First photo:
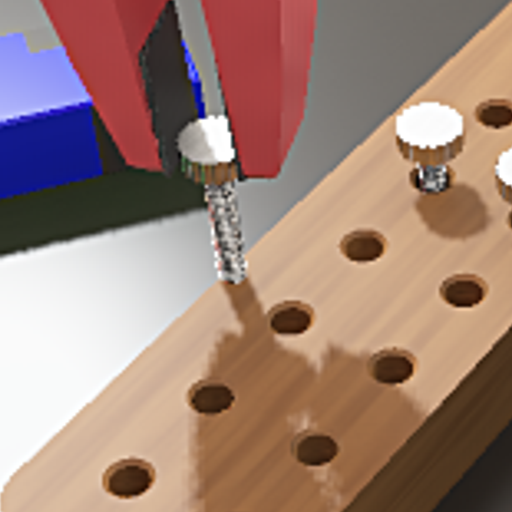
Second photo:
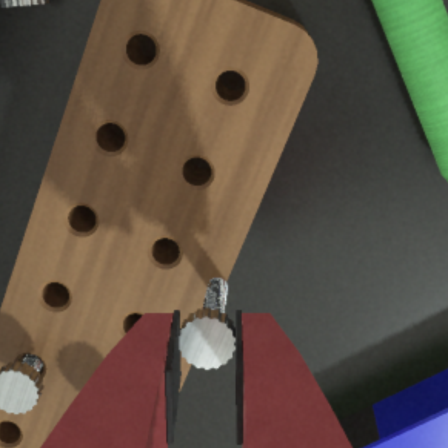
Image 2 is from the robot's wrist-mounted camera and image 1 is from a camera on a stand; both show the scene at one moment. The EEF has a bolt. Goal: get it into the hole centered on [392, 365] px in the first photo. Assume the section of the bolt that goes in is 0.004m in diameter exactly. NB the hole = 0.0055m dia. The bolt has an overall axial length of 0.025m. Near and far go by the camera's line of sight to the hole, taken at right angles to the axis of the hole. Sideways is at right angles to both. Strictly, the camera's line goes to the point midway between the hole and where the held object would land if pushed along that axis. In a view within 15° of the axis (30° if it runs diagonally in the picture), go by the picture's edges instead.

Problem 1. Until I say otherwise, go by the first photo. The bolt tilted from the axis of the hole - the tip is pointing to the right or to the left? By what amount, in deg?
0°
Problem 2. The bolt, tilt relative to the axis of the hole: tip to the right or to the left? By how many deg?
0°
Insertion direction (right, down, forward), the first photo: [0.00, 0.69, 0.72]
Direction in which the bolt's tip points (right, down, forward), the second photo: [0.06, -0.30, 0.95]
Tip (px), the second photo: (217, 286)
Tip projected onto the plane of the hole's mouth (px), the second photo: (217, 285)
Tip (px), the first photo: (232, 274)
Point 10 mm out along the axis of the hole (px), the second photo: (67, 236)
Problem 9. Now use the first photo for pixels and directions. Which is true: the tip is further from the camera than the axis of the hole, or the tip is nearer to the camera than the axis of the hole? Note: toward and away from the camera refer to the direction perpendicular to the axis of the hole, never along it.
Further
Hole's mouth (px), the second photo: (81, 220)
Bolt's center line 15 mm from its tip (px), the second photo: (211, 318)
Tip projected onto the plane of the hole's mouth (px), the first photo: (232, 275)
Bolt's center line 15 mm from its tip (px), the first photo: (220, 194)
